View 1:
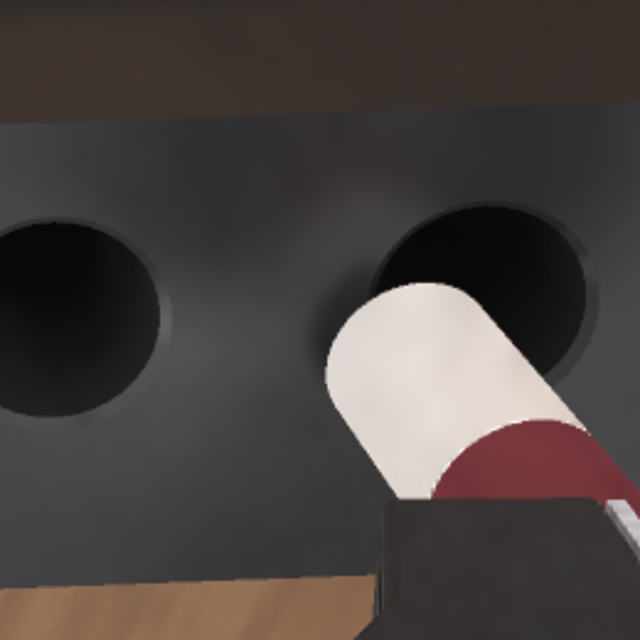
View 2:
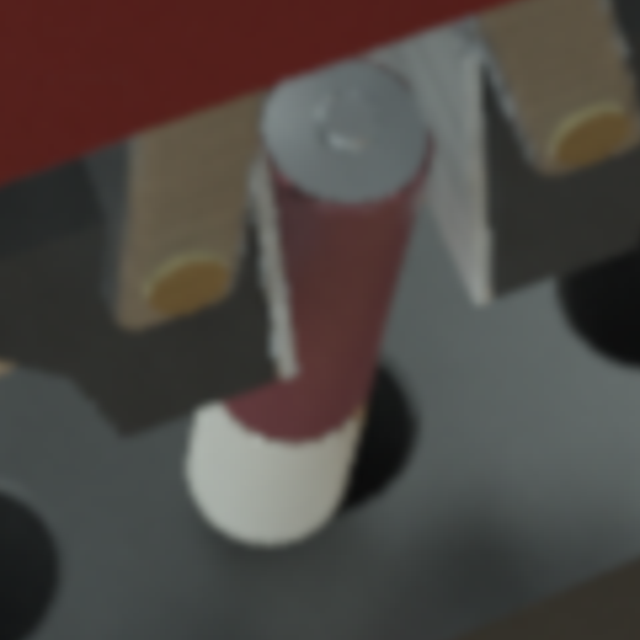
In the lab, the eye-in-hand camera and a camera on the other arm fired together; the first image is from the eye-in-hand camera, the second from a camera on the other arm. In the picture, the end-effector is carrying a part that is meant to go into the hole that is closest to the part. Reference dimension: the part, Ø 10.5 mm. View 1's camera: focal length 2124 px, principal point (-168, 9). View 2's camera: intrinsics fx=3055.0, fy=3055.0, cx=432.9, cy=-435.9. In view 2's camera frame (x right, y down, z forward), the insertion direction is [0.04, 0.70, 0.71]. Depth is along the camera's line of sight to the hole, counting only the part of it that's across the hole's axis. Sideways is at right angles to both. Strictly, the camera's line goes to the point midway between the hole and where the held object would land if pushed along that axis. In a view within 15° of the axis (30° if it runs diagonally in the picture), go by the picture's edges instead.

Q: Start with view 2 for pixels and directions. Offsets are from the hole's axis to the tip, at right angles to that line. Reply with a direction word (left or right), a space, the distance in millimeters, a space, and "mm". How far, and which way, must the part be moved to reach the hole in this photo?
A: right 4.0 mm
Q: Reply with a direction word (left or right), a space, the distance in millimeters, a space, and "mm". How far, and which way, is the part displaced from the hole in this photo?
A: left 4.0 mm
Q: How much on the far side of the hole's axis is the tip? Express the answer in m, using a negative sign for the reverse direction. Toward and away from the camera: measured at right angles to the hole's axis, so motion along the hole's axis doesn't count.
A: -0.0035
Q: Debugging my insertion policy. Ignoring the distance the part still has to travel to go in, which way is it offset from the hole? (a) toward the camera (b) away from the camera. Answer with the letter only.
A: a
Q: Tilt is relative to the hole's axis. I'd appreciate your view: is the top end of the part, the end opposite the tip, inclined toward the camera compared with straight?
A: Yes
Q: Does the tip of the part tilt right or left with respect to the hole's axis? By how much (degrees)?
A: Left, 10.0 deg
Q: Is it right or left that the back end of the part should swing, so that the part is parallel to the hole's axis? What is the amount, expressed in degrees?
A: Left, 10.0 deg
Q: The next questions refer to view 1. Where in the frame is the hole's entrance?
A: (482, 309)
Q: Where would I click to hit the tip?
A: (406, 355)
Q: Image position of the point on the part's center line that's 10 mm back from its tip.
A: (480, 450)
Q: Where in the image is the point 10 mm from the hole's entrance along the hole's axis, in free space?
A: (536, 386)
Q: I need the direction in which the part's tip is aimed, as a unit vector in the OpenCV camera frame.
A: [-0.17, -0.39, 0.91]
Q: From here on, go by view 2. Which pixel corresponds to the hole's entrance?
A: (318, 423)
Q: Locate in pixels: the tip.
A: (266, 471)
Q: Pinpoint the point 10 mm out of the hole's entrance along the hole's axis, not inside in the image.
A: (308, 349)
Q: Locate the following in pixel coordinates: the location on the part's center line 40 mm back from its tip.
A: (337, 165)
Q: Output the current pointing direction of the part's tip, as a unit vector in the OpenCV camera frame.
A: [-0.15, 0.66, 0.73]
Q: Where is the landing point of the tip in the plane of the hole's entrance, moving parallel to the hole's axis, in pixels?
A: (267, 478)
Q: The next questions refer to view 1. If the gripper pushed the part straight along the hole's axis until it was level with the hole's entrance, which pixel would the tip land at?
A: (401, 347)
